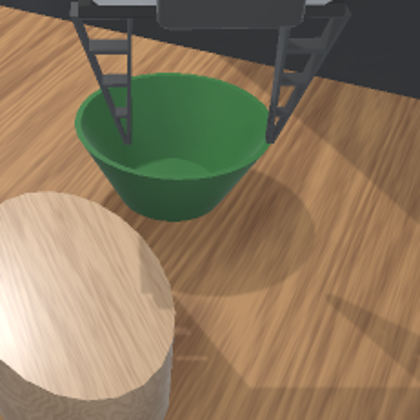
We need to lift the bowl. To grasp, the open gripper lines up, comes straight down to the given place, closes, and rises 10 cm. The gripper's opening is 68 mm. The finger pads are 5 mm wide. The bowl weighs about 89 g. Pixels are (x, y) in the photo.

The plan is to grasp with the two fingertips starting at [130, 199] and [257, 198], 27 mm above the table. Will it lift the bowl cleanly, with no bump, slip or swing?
No
